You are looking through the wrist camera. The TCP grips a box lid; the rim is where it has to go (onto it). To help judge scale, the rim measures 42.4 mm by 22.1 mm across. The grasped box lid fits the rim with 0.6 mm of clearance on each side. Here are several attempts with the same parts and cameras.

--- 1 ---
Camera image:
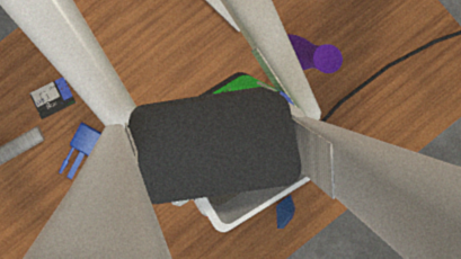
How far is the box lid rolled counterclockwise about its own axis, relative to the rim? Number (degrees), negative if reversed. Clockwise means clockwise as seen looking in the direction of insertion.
-22

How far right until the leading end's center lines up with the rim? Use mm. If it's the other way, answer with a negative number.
16.1

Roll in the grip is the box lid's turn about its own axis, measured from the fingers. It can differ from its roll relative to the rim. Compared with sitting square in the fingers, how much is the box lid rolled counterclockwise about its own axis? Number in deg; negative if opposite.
7

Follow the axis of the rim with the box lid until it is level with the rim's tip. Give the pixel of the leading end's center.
(206, 136)

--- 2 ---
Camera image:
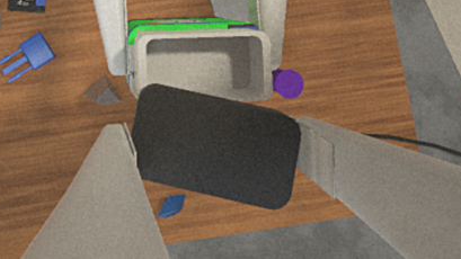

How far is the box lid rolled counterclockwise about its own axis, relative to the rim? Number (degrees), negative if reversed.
-14

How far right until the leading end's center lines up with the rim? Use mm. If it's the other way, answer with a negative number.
0.4

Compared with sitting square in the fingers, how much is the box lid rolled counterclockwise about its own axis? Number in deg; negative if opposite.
-14

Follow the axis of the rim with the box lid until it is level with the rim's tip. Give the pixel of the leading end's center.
(204, 134)

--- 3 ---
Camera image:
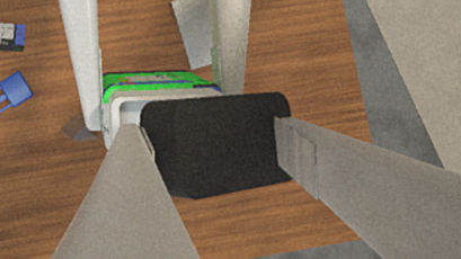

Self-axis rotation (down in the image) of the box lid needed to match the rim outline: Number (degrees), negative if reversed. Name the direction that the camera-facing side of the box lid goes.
0

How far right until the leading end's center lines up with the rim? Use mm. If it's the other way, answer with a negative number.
-4.5

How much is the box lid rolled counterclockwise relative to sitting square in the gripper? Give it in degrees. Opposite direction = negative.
2

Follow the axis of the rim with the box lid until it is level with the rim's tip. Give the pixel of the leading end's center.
(184, 124)

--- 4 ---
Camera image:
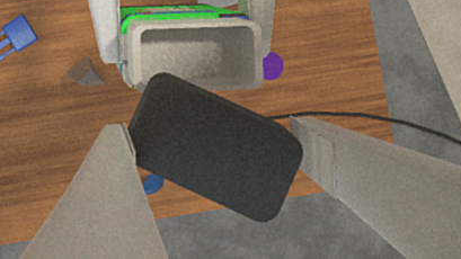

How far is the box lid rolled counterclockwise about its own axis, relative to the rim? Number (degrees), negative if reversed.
-26

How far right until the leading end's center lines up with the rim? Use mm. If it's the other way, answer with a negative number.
-0.7

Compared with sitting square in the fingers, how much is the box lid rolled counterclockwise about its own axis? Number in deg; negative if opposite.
-26

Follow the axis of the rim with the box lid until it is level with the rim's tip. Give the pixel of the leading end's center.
(200, 129)

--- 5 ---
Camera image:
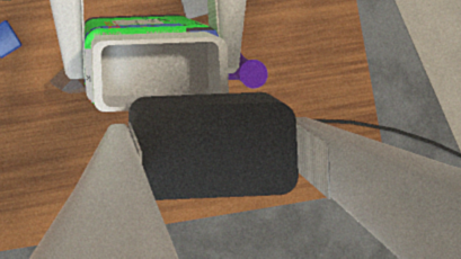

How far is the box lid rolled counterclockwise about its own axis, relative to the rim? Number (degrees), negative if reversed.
0

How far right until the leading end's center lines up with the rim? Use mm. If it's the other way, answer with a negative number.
-13.1

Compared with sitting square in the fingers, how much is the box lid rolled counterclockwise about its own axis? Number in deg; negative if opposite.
0

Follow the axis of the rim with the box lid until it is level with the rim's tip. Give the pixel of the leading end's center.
(202, 134)

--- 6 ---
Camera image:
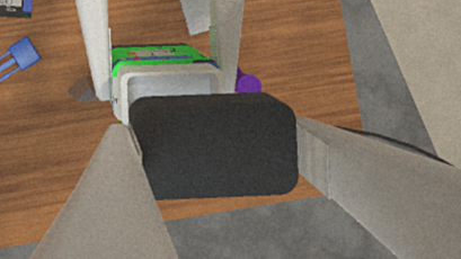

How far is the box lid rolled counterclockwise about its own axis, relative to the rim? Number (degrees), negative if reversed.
0

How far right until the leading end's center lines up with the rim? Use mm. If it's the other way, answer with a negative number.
0.0

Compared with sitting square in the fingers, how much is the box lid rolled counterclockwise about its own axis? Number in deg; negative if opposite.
0

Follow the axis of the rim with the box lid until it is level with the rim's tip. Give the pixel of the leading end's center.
(173, 98)
